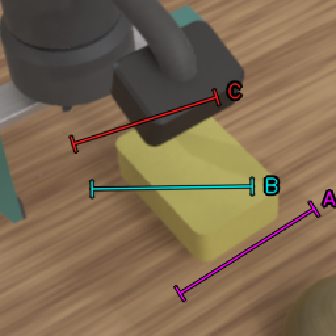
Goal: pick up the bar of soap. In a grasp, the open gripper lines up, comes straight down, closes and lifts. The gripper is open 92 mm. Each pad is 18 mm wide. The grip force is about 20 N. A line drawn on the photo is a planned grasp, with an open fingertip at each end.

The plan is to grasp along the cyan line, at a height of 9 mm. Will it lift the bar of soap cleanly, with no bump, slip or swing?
No
